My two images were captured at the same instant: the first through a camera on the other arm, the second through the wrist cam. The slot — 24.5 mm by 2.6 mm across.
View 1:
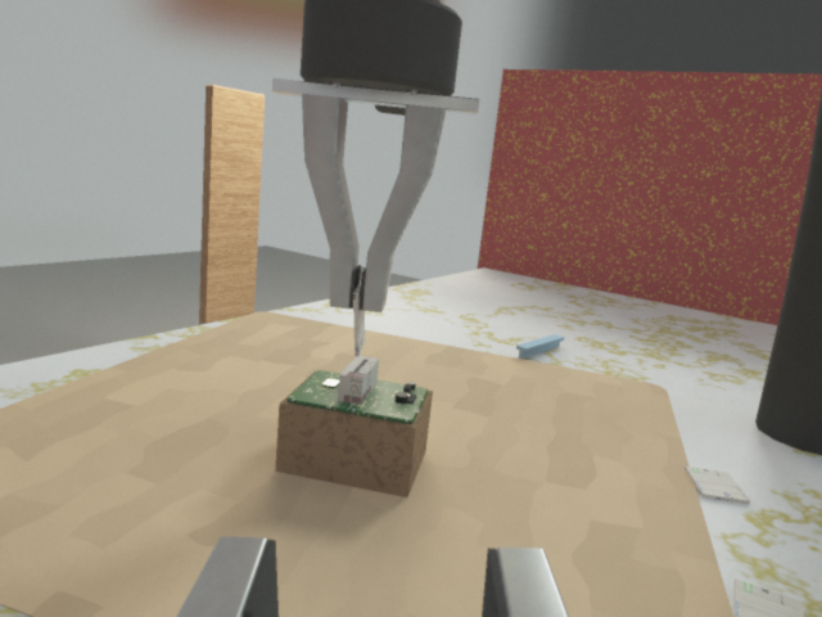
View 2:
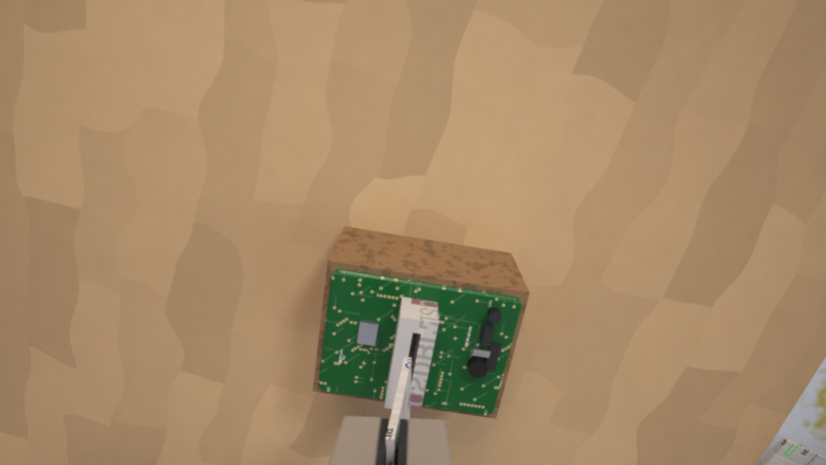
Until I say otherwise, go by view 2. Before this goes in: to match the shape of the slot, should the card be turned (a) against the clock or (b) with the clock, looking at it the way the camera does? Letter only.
b
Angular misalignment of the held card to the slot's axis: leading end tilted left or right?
Right
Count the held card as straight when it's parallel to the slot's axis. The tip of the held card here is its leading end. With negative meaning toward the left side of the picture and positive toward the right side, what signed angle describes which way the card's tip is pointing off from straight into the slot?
+6°
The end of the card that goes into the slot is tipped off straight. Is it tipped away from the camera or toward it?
toward
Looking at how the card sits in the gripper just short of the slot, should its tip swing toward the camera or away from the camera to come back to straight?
Its tip should swing 2° away from the camera.
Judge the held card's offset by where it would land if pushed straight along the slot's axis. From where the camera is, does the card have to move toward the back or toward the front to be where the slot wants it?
front
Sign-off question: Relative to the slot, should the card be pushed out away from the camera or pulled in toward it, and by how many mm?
In toward the camera, 2 mm
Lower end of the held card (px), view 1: (360, 349)
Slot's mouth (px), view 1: (360, 366)
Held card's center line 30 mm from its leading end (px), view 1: (358, 291)
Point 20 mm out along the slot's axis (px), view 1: (363, 328)
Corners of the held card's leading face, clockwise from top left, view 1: (361, 341), (365, 341), (358, 357), (354, 356)
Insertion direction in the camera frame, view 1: [-0.10, 0.97, 0.23]
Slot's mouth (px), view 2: (410, 366)
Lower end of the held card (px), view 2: (407, 390)
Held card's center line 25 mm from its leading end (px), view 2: (394, 455)
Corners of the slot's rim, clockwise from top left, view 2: (412, 332), (421, 334), (408, 399), (400, 398)
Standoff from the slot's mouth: 10 mm
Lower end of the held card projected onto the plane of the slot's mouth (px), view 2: (408, 371)
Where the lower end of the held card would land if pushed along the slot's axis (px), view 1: (358, 367)
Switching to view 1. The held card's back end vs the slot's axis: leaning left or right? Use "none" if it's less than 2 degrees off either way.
Left
